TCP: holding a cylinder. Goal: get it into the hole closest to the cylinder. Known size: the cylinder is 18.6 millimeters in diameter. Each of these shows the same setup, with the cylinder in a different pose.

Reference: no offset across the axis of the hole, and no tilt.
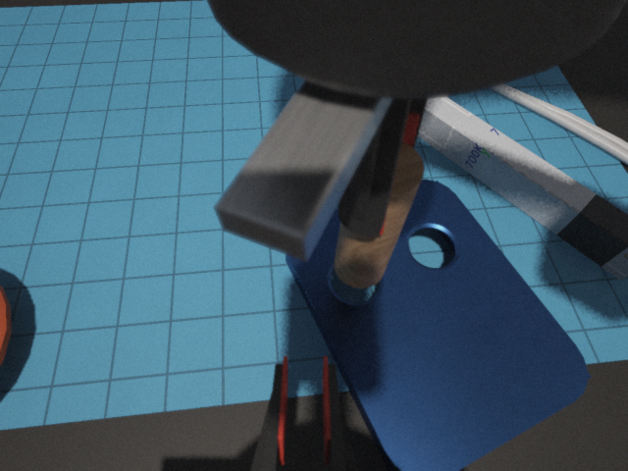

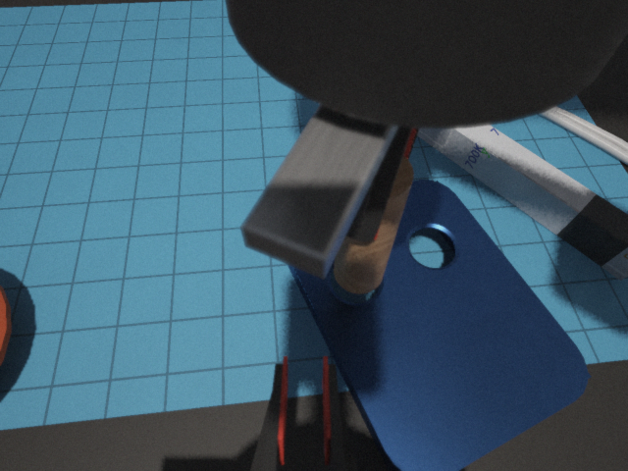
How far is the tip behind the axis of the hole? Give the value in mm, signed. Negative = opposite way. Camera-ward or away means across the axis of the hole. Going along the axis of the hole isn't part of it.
-0.1

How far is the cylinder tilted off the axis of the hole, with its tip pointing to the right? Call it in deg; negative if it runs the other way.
2

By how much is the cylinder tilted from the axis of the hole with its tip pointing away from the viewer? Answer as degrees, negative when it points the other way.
-2

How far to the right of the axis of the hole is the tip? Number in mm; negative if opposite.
0.2
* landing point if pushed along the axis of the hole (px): [356, 279]
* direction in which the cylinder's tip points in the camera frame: [0.00, 0.56, 0.83]
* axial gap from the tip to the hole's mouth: 7.0 mm

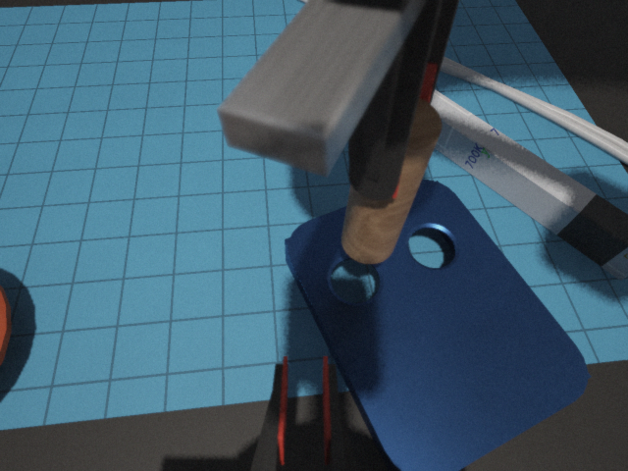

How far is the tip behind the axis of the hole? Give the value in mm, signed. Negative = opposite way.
4.2

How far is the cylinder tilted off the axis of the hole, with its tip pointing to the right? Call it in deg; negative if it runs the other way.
0

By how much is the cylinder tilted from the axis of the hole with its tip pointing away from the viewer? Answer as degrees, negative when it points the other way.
0

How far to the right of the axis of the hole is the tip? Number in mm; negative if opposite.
0.6
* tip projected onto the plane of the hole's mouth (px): [359, 270]
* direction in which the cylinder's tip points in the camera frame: [-0.03, 0.52, 0.85]
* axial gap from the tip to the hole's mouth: 23.3 mm

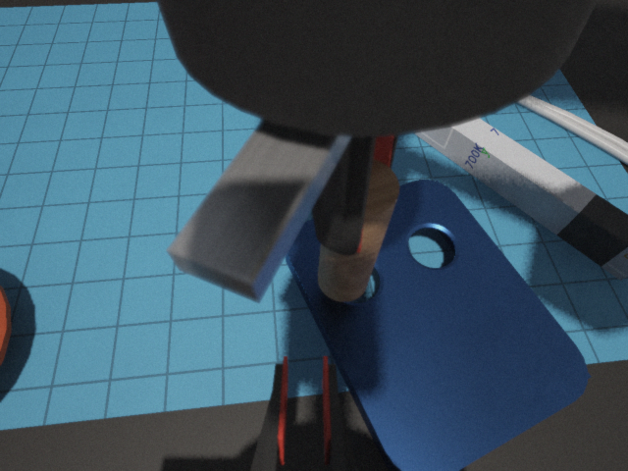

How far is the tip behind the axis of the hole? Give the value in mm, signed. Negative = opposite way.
-5.2

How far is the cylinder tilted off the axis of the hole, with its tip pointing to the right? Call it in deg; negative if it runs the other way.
0

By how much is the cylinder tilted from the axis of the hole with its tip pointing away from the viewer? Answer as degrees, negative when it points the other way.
0

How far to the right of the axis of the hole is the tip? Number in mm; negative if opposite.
-4.7
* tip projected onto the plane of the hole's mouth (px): [340, 287]
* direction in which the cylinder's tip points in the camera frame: [-0.03, 0.52, 0.85]
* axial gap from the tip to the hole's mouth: 8.5 mm

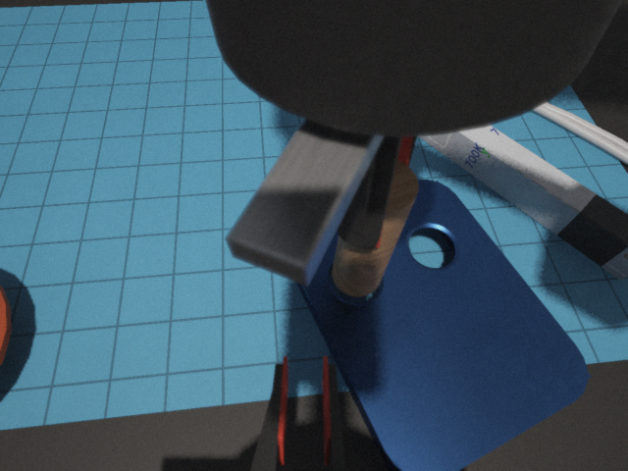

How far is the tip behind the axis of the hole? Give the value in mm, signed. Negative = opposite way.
-0.2

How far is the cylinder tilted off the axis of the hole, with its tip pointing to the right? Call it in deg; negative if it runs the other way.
-1

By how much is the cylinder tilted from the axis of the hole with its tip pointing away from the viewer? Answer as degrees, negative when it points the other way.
0

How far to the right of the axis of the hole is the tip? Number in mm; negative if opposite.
-0.2
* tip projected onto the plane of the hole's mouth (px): [355, 279]
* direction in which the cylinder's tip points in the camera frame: [-0.04, 0.52, 0.85]
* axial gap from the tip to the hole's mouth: 4.8 mm

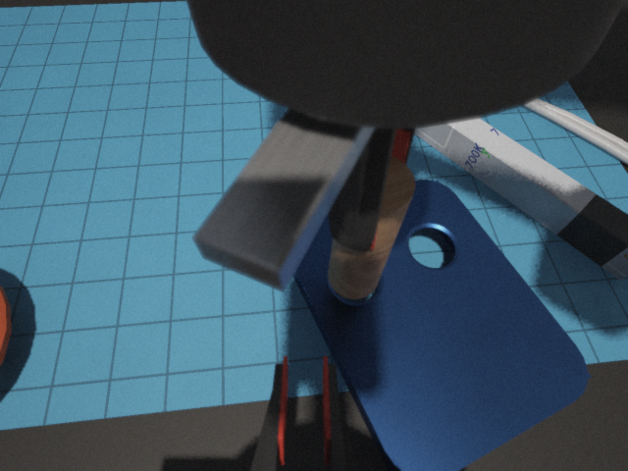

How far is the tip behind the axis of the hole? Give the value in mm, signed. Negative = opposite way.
-3.5

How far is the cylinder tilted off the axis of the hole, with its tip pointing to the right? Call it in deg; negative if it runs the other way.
0

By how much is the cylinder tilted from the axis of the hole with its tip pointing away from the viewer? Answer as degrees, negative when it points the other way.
0

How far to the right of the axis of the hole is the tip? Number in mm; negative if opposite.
-1.2
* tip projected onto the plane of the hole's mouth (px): [350, 286]
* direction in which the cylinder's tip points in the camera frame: [-0.03, 0.52, 0.85]
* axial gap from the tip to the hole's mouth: 9.4 mm
